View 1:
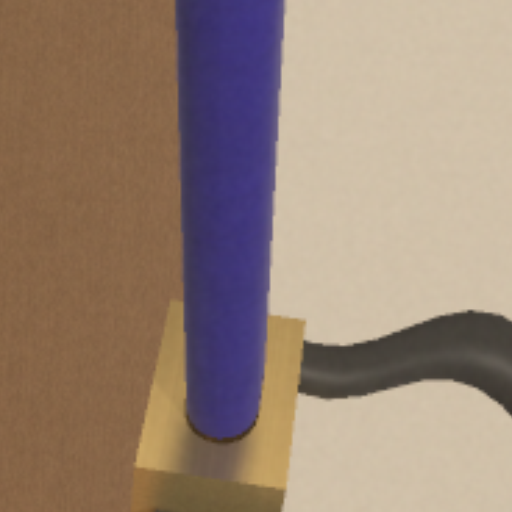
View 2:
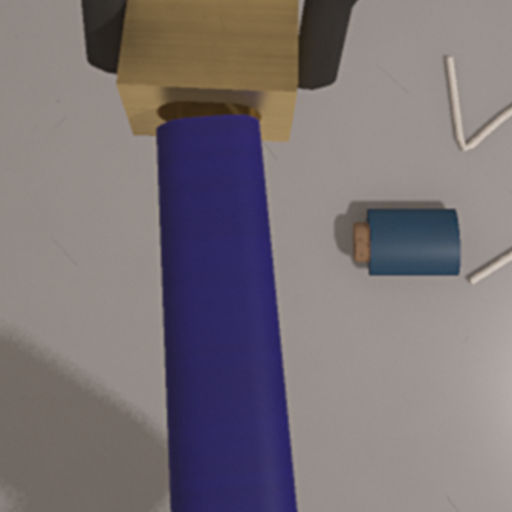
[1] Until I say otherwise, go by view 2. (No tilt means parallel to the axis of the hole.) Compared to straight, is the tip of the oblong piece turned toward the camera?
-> Yes
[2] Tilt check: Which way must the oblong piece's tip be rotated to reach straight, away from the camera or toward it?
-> The tip must be rotated 3° away from the camera.
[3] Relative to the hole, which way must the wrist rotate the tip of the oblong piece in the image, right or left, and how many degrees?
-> Right, 8 degrees
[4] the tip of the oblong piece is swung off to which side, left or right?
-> left
